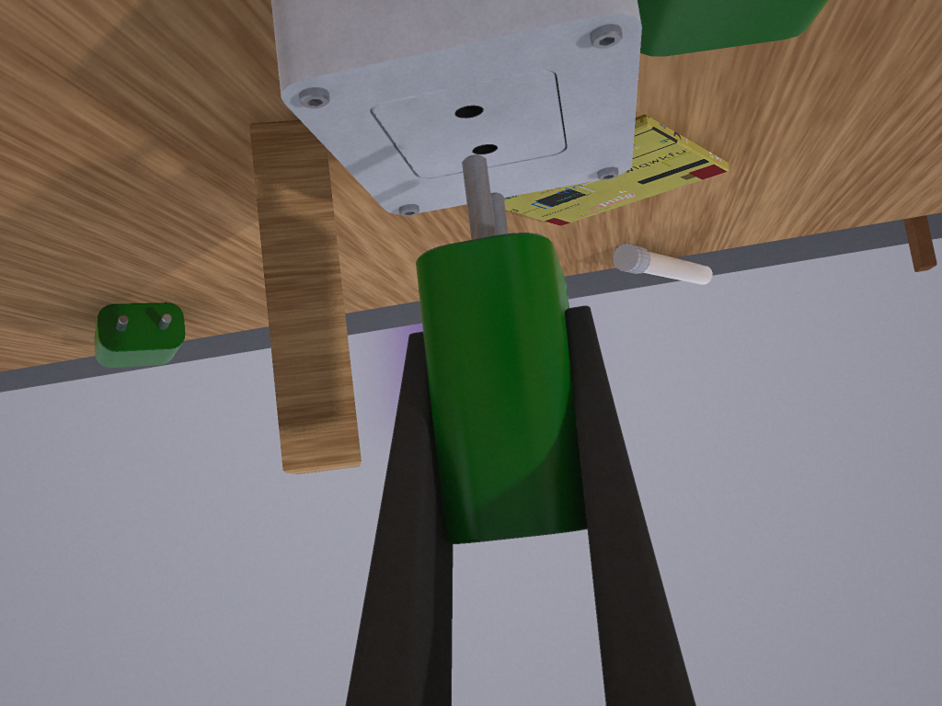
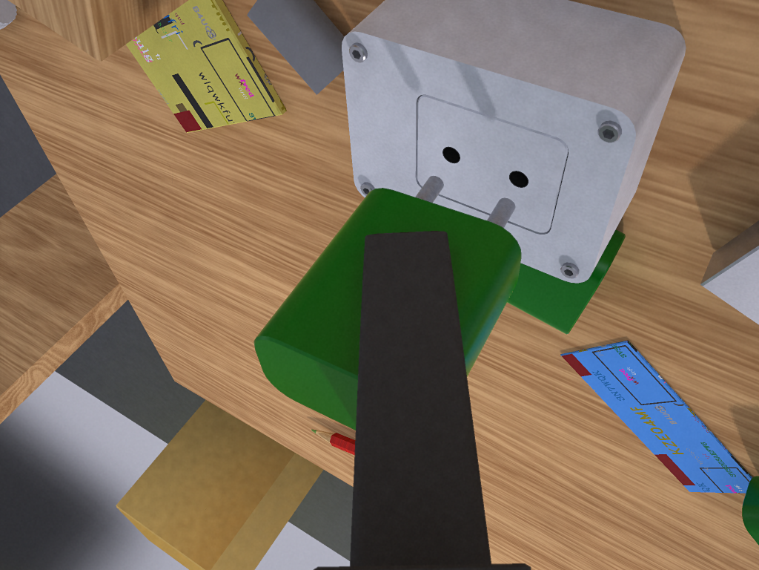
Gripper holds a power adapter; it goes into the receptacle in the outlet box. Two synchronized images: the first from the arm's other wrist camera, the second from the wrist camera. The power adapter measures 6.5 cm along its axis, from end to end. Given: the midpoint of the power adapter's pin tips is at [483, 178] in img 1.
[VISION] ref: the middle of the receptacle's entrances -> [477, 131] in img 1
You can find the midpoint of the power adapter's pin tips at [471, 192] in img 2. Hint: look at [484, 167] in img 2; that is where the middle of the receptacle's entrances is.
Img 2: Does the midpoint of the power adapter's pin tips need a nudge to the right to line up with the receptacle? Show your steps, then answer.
Leading end at [471, 192], receptacle at [484, 167]
Gap along the axis ≈ 9.8 mm
Pushed straight in, it lands at [488, 168]
Its miss has a component of 4.8 px to the right
Scale that way ≈ 3.91 px/mm
Offset = 4.8 / 3.91 = 1.2 mm
=> No

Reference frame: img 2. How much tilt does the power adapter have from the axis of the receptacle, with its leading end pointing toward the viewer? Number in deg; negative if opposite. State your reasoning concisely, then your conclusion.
If it were straight, the power adapter would be seen about 48° from end-on
It's seen about 47° from end-on
Its back end leans 48 - 47 = 1° toward the viewer, so its leading end points away from the viewer
=> -1

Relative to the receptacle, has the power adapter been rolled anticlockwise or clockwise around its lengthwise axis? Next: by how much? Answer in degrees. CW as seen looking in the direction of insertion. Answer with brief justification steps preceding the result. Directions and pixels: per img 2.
Across its leading end, its midline runs from [429, 179] to [515, 206]
Matched to the receptacle, that would run from [429, 178] to [515, 207]
So it's rolled about 2° anticlockwise
=> 2° anticlockwise

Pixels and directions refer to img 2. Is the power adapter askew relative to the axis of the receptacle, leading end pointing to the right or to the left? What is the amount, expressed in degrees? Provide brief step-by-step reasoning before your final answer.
Leading end at [471, 192]
50 mm back along its center line: [374, 342]
If it were straight, that would be at [363, 337]
The difference has a component of 10.8 px to the right
At about 4.77 px/mm, that's 10.8 / 4.77 = 2.3 mm
Its back end leans asin(2.3 / 50) = 3° that way, so its leading end points to the left
=> 3° left
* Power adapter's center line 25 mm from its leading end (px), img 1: [500, 307]
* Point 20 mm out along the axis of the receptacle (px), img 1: [491, 233]
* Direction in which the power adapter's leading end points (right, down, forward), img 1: [-0.11, -0.97, 0.19]
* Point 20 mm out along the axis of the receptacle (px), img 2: [447, 216]
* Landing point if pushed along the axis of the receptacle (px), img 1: [476, 129]

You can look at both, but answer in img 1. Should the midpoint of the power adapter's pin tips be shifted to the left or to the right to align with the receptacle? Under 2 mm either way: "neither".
neither

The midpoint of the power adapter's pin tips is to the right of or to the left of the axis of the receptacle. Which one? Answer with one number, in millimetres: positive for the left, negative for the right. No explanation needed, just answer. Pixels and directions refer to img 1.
0.0
